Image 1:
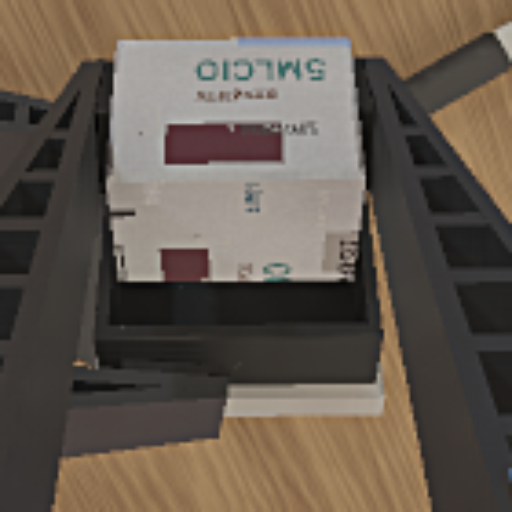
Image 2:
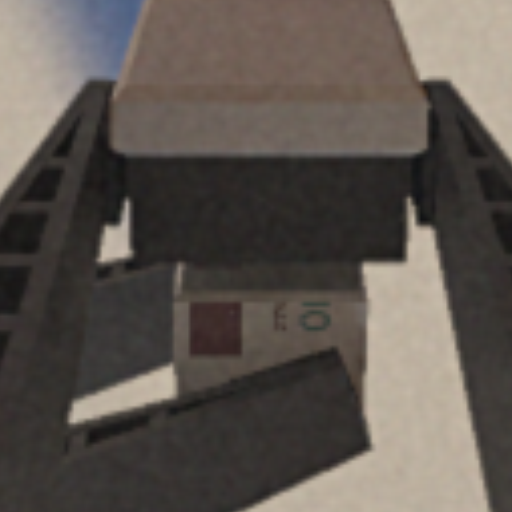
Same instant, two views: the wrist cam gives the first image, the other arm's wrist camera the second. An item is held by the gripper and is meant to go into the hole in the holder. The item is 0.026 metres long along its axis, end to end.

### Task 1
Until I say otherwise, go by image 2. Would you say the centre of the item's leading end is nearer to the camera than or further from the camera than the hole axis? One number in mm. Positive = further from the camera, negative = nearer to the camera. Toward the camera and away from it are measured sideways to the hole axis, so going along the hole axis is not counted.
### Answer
-0.2

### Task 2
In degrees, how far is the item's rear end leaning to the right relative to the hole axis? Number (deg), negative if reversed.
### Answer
0

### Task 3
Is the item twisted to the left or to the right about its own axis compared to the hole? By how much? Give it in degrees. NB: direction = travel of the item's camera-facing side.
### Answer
0°

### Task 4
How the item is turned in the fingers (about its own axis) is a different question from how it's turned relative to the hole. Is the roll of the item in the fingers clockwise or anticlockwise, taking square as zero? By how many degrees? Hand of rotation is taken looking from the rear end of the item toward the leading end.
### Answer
0°
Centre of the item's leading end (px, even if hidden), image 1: x=235, y=212
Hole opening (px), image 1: x=236, y=238
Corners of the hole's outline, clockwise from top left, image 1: x=119, y=163, x=351, y=161, x=368, y=323, x=107, y=326
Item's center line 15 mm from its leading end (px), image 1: x=234, y=150
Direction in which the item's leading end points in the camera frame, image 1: [0.01, 0.68, 0.73]
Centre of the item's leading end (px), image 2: x=269, y=237
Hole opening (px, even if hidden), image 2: x=268, y=194
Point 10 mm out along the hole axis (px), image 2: x=267, y=257
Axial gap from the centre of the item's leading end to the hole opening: 6.8 mm
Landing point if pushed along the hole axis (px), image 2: x=269, y=194
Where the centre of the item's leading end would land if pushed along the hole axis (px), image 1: x=235, y=237
